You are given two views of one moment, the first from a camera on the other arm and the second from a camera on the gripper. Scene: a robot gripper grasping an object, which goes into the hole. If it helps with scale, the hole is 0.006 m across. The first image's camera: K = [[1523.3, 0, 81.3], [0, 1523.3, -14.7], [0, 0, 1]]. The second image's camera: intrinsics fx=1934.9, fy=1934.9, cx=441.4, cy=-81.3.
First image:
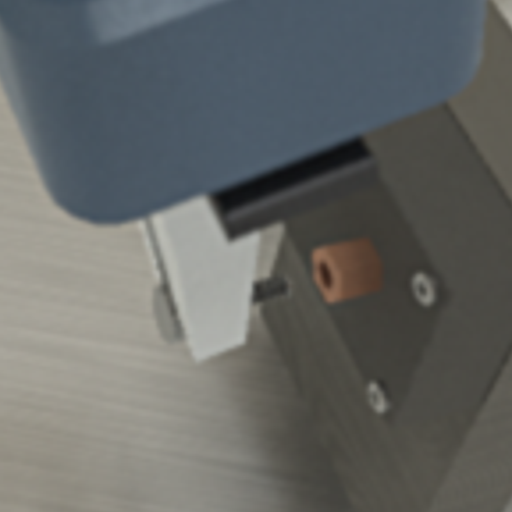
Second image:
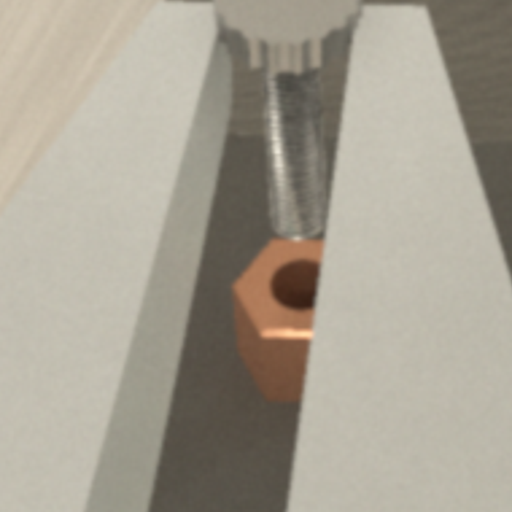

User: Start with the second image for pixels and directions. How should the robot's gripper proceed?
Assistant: It's lined up and straight, so guide it straight in.
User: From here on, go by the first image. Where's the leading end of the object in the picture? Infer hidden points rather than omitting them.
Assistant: (286, 284)
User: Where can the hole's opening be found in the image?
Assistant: (325, 275)
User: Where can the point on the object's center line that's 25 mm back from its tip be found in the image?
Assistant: (176, 312)
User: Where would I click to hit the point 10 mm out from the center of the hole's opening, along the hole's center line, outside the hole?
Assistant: (282, 285)
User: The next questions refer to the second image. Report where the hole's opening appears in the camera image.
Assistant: (302, 284)
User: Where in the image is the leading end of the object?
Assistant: (298, 220)
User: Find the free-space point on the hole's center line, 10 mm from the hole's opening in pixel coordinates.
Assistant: (298, 214)
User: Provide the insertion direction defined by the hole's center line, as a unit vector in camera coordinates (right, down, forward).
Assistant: [-0.02, 0.75, 0.66]
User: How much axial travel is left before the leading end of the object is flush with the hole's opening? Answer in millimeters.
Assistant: 9.2 mm
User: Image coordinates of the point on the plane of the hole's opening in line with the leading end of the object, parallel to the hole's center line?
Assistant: (302, 284)
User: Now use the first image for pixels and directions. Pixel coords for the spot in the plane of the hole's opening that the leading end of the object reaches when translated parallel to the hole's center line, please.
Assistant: (325, 275)
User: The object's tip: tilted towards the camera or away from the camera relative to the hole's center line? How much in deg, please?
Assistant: towards, 0.3°
